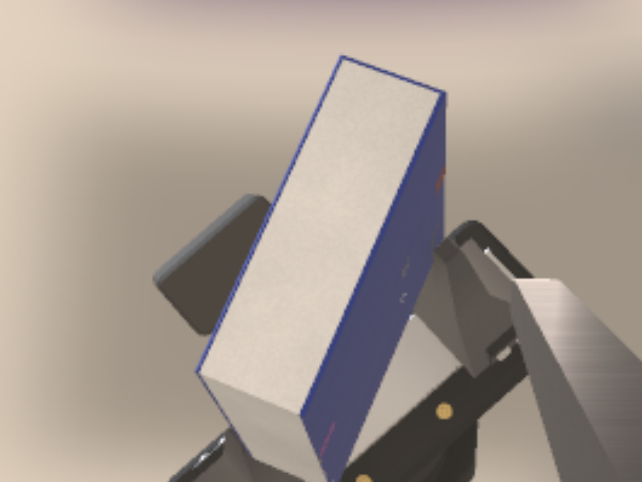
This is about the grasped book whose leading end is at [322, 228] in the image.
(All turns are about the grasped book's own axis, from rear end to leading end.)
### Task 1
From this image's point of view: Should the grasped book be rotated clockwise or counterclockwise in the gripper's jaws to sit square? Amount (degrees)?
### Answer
clockwise, 26 degrees

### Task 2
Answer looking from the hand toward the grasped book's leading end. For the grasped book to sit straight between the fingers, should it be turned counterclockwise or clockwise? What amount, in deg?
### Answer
counterclockwise, 26 degrees
